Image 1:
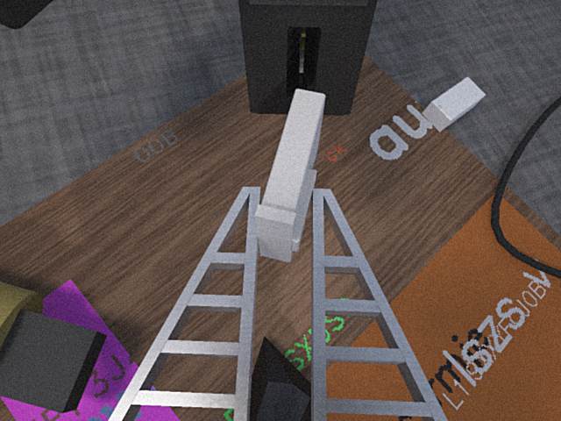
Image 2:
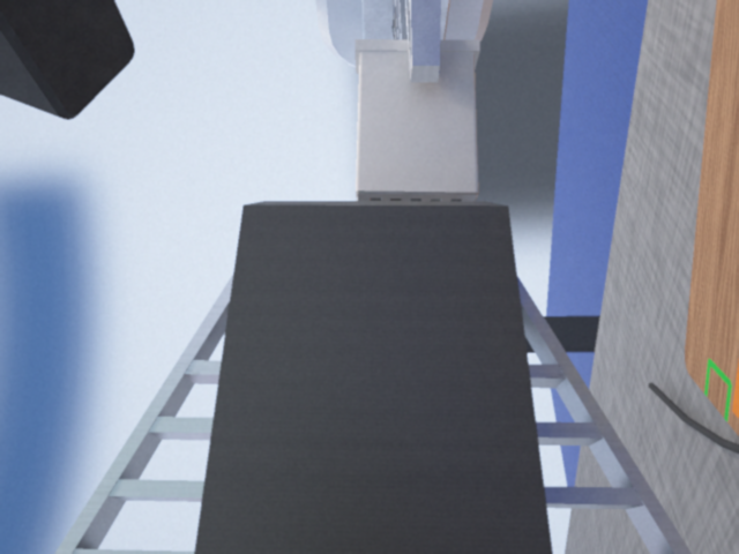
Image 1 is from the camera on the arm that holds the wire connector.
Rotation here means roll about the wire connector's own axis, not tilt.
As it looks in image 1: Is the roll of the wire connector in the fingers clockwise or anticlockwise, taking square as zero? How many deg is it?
anticlockwise, 0.1°
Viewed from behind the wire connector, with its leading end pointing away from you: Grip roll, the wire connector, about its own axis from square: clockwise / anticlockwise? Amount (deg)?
anticlockwise, 0.1°
